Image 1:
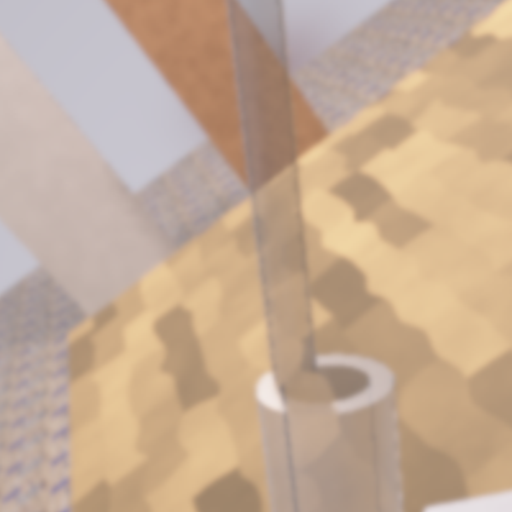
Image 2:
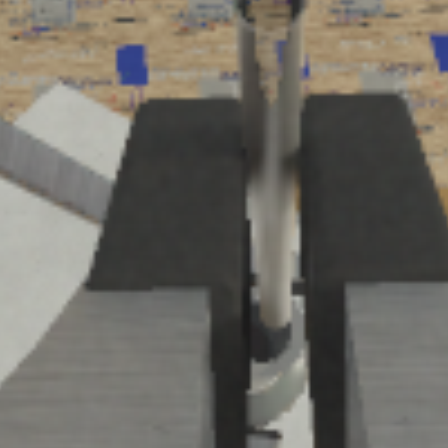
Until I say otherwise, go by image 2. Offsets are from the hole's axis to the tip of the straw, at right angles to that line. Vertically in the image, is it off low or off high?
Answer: High
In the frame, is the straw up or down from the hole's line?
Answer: It's up from the line in the frame.
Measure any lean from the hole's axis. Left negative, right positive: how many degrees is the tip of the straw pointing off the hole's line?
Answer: 6°
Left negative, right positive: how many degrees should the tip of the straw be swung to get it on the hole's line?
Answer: -6°
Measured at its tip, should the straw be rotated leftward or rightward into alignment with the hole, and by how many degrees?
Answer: Leftward, 6°
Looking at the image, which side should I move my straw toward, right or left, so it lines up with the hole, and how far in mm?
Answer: Left, 2.0 mm
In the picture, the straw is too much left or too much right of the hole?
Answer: Too much right
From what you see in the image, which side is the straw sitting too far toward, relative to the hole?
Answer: The right
